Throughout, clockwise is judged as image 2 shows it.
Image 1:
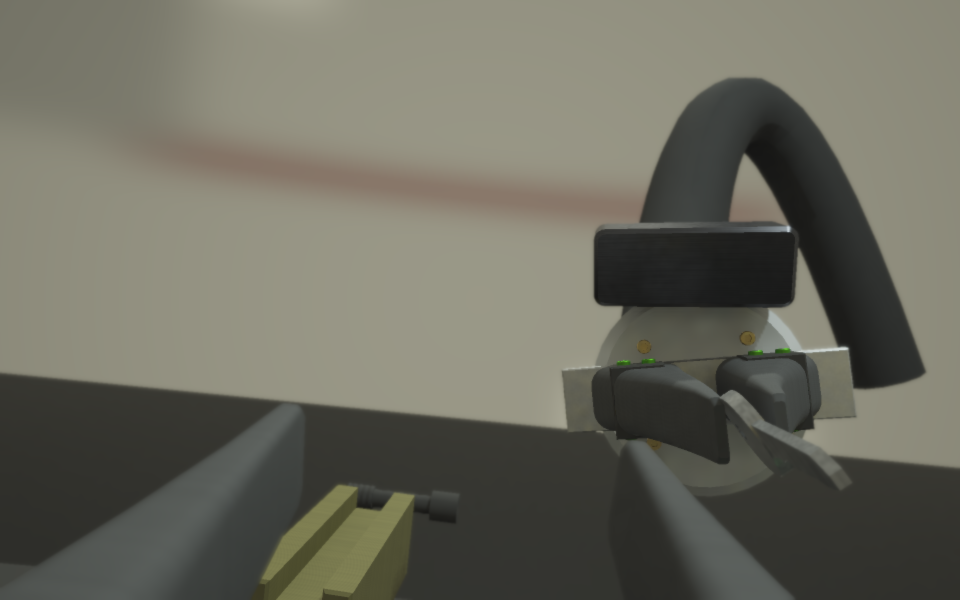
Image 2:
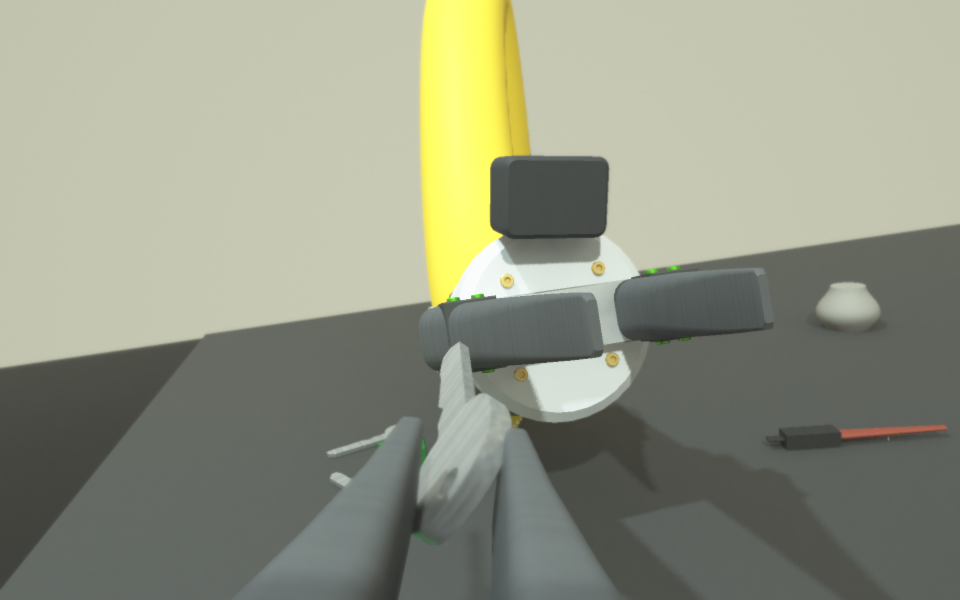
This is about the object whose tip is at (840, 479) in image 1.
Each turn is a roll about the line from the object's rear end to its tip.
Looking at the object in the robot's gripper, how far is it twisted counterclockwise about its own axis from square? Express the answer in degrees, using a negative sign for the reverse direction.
-29
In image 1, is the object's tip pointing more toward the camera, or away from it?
toward
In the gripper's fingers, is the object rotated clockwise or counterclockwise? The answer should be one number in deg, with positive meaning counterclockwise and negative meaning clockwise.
-29
